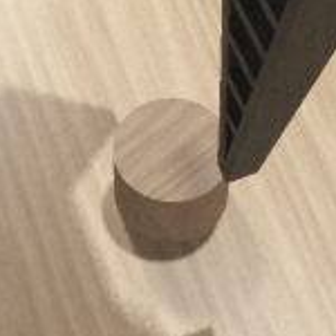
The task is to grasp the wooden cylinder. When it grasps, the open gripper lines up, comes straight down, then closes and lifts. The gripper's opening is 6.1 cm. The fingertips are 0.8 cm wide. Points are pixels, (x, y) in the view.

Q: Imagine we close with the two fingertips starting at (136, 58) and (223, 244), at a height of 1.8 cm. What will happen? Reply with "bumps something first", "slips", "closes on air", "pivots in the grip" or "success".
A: success
